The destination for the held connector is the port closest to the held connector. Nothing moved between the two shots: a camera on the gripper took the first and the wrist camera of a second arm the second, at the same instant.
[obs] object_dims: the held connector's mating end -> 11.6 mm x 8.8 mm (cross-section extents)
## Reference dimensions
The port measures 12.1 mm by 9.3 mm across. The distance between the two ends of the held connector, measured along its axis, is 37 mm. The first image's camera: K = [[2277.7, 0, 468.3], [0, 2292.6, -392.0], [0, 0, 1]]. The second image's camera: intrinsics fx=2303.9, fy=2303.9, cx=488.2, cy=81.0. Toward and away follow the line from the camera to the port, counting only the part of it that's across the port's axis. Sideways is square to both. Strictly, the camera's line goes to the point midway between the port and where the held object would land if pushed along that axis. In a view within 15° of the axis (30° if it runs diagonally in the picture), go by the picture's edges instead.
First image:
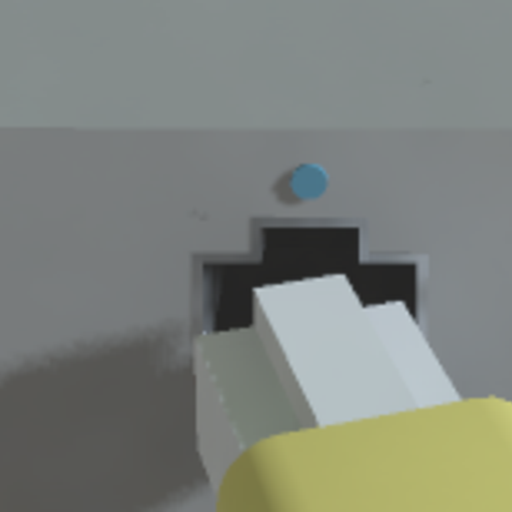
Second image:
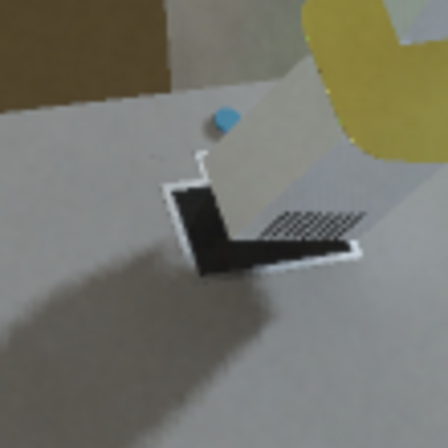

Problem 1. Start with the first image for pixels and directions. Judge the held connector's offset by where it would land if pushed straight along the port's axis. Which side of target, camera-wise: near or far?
Far.
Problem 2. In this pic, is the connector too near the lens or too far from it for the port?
Too far
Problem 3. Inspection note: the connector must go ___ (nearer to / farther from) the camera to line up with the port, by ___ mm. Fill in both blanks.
Nearer to, 1 mm
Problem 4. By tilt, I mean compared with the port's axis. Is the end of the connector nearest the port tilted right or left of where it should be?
left
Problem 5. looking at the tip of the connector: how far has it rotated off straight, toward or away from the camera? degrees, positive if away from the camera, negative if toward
+2°
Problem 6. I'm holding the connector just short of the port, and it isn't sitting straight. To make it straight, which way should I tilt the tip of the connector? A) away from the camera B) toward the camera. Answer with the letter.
B
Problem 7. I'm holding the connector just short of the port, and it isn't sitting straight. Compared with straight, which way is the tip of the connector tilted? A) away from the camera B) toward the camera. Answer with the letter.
A
